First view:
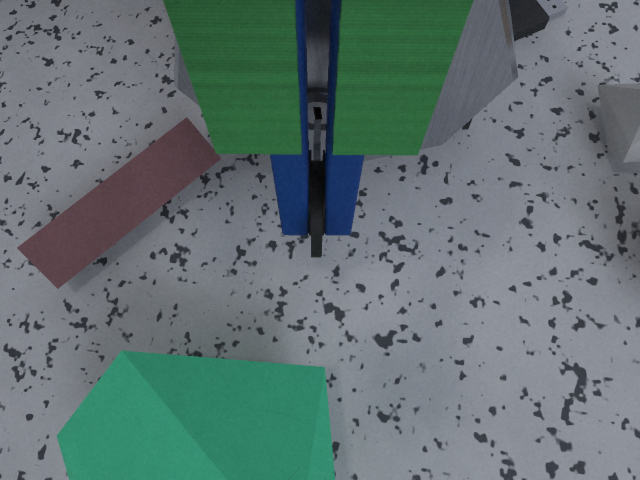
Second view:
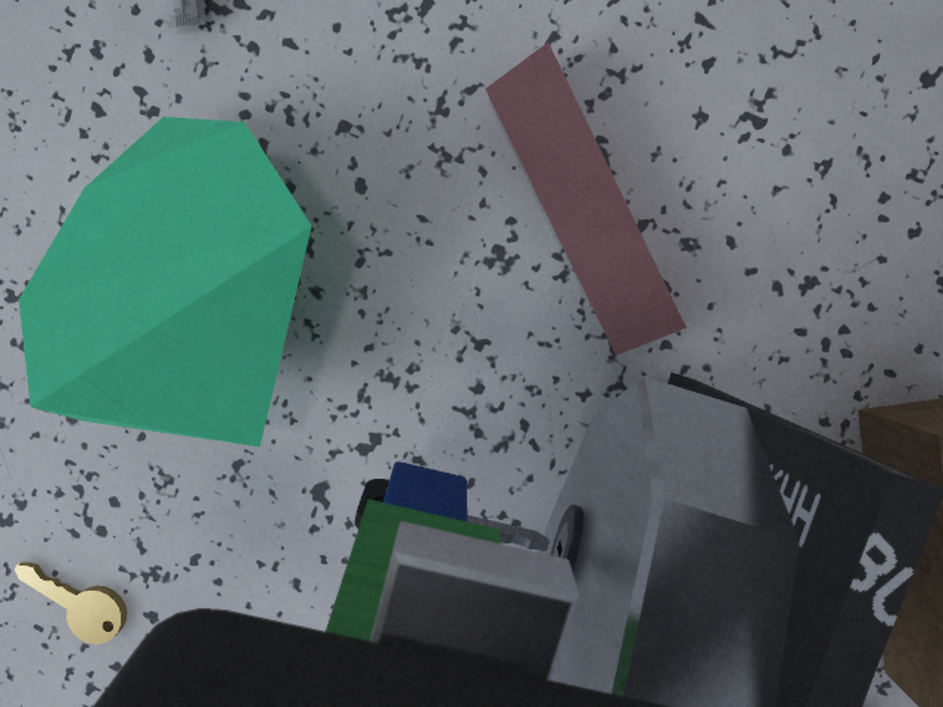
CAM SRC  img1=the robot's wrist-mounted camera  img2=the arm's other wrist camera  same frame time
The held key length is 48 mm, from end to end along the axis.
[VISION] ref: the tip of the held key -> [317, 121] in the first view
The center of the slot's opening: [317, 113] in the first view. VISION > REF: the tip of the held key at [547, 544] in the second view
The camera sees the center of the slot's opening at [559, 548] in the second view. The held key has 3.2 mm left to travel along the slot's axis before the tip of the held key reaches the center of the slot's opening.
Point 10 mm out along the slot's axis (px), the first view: [316, 138]
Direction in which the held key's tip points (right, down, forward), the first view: [0.00, -0.92, 0.40]
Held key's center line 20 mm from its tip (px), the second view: [469, 526]
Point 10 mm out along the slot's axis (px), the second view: [521, 536]
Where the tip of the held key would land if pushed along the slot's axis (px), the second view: [559, 548]
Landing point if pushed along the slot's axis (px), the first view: [317, 113]

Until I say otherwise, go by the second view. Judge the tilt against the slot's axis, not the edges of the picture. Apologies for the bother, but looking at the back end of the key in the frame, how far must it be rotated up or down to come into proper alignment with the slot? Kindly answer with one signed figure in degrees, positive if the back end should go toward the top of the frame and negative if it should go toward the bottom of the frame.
+4°

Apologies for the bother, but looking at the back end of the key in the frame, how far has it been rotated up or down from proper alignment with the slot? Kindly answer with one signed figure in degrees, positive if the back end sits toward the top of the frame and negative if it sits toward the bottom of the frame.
-4°

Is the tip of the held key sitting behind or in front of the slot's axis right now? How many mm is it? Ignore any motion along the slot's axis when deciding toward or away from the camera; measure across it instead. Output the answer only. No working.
0.0 mm

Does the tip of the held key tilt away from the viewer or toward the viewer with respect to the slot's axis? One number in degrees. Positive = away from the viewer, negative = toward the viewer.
4

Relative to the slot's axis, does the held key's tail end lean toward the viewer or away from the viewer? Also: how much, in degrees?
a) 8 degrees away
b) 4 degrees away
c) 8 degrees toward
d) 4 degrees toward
d

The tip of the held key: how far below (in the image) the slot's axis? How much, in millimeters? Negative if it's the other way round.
-0.1

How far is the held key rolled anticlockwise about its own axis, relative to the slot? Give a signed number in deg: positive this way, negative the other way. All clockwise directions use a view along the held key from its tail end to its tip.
-6

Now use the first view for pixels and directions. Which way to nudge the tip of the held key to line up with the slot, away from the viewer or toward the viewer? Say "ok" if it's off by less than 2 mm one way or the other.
ok

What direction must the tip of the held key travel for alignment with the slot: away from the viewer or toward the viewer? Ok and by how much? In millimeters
0.0 mm
